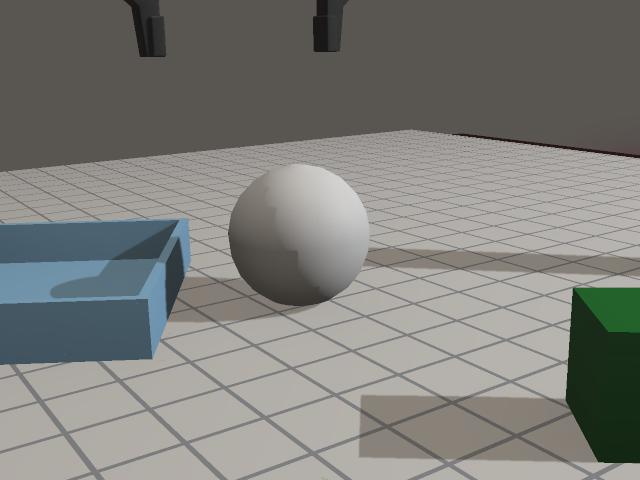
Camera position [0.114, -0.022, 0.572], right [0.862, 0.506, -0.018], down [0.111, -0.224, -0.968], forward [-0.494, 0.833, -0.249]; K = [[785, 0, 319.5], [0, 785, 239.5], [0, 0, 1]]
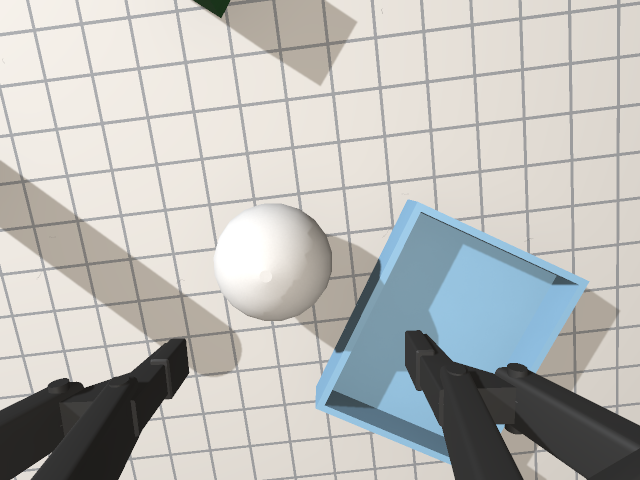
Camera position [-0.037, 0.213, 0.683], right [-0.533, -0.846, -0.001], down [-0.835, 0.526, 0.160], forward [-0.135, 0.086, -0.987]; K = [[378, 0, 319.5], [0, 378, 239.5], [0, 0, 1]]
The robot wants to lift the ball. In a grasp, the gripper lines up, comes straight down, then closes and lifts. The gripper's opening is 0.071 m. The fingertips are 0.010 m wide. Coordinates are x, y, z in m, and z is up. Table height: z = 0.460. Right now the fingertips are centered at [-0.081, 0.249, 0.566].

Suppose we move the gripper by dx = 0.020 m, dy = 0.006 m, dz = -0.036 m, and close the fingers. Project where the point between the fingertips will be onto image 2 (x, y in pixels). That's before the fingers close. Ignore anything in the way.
[264, 281]

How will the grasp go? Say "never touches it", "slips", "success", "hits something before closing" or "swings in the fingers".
never touches it

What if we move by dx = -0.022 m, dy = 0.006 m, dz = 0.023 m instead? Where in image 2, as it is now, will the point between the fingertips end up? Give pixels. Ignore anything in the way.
[316, 463]

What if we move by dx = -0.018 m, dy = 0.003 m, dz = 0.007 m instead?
[319, 413]

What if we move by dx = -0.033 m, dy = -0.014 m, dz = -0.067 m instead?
[362, 331]
